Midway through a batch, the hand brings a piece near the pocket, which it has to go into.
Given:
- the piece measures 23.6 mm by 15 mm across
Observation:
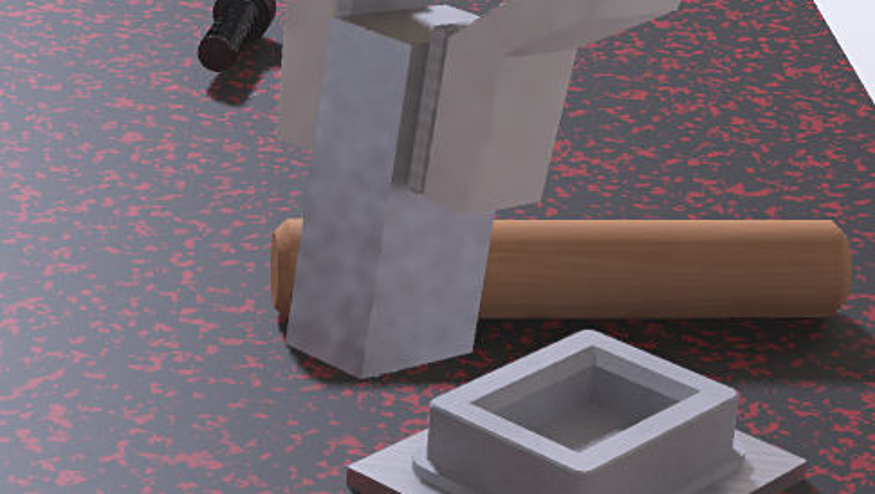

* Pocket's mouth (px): (585, 396)
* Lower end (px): (379, 348)
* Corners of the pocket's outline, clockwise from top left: (487, 403), (594, 352), (683, 390), (576, 444)
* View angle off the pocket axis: 63 degrees
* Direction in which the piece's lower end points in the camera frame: [-0.13, 0.95, 0.30]
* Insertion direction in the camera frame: [-0.04, 0.92, 0.40]
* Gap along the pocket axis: 9.5 mm
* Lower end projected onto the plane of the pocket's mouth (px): (375, 407)
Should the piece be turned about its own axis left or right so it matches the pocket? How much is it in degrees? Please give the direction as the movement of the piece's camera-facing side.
Right, 1 degree
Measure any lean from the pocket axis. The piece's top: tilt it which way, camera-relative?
Toward the camera.
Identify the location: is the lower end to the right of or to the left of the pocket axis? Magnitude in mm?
Left, 30.4 mm
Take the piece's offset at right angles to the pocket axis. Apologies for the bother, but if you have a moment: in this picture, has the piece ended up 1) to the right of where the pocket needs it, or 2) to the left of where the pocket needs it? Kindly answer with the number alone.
2
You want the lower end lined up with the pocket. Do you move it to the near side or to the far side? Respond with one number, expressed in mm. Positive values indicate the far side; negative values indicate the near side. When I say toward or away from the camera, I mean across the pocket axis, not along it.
9.0
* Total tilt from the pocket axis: 8 degrees
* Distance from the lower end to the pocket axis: 31.7 mm
